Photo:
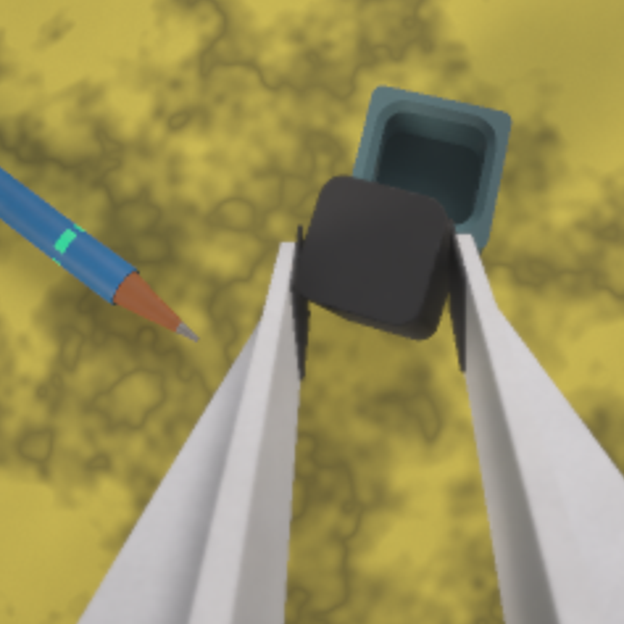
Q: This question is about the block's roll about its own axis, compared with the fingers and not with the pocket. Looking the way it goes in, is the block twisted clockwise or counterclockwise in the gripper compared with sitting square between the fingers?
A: It's twisted clockwise in the gripper.
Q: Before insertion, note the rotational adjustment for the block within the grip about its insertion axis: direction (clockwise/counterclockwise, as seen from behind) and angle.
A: Counterclockwise, 20°
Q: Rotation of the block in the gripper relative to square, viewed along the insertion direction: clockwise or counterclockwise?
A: Clockwise
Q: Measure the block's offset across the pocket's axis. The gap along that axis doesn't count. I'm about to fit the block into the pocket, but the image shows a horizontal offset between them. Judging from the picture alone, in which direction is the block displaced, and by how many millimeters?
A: Left, 6.1 mm.
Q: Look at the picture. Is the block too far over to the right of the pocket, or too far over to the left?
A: left
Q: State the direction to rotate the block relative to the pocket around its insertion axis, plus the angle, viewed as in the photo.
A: counterclockwise, 4°
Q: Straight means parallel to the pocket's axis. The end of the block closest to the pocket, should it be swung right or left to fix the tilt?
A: It should be swung left.
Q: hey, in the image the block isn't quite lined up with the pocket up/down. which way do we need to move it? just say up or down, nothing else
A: up
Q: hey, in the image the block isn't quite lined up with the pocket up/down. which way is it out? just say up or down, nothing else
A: down
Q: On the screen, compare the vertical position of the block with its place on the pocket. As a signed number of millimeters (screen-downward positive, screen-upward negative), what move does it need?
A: -21.5 mm
